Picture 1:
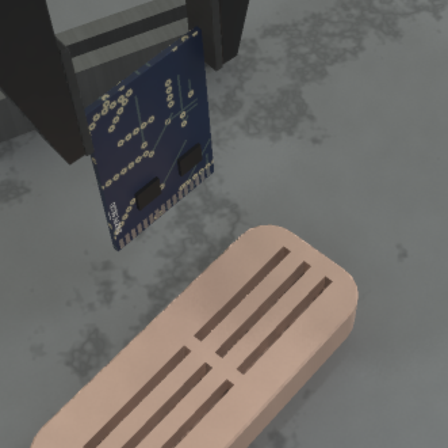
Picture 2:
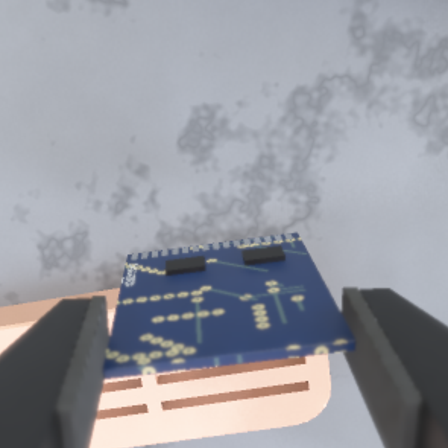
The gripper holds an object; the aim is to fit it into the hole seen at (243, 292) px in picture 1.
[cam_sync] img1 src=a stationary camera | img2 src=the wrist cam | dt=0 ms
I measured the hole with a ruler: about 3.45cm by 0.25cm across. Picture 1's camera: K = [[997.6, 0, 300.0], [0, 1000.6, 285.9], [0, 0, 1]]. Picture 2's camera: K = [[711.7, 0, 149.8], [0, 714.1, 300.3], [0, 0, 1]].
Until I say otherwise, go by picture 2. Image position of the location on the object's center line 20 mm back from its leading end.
[216, 282]
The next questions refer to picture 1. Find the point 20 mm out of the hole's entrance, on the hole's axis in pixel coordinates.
[241, 250]
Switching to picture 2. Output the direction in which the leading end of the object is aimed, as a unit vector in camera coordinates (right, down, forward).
[0.04, -0.37, 0.93]
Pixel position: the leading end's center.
[212, 247]
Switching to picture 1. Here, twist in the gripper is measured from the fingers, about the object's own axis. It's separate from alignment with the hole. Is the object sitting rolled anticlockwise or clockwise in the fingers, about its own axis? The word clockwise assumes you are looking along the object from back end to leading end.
Anticlockwise
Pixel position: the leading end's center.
[165, 209]
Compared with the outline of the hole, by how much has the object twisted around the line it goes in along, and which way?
Clockwise, 2°.
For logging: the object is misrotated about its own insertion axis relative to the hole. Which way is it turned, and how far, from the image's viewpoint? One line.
clockwise 2 degrees
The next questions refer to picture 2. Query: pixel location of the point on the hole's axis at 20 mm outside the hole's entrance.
[230, 387]
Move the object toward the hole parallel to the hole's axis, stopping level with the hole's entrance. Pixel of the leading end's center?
[210, 230]
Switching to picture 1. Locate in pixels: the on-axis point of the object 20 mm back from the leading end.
[157, 159]
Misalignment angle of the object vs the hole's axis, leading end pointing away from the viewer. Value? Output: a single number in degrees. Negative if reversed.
-1
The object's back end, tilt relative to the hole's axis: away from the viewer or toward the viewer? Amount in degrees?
1° away
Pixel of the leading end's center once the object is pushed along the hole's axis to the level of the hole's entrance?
[169, 233]
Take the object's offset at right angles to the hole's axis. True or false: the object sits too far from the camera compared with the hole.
True
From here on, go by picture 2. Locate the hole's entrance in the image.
[225, 342]
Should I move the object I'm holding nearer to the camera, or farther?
I should move it farther.
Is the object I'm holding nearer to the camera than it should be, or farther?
It's nearer than it should be.
